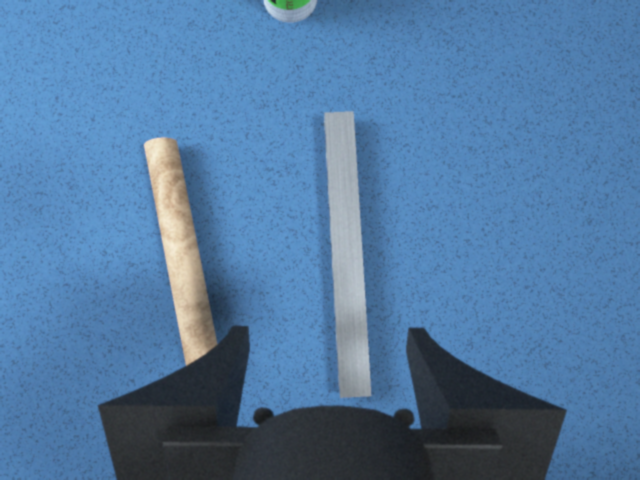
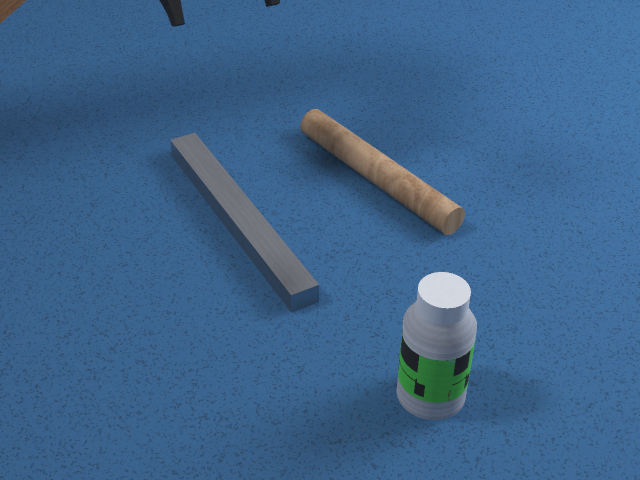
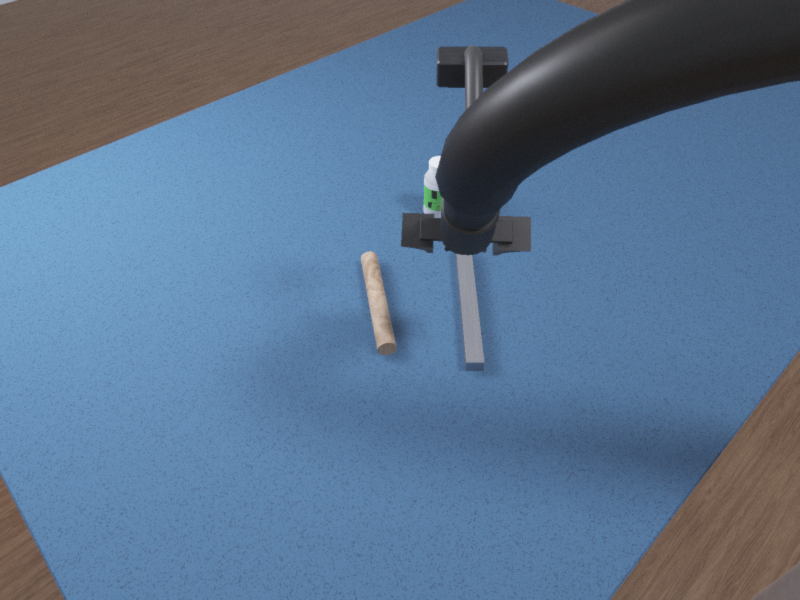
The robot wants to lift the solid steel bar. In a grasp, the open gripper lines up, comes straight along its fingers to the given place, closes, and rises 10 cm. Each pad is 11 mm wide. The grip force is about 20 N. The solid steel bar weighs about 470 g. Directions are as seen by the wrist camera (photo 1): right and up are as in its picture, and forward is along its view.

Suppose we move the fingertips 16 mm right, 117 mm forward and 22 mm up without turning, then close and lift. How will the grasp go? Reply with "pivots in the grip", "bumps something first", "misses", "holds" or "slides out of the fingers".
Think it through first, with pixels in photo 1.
Open fingertips: (303, 262) and (395, 263)
Their height above the table: 22 mm
Way in: clear.
Between the pads: nothing. They close 4 mm short of it.
Answer: misses
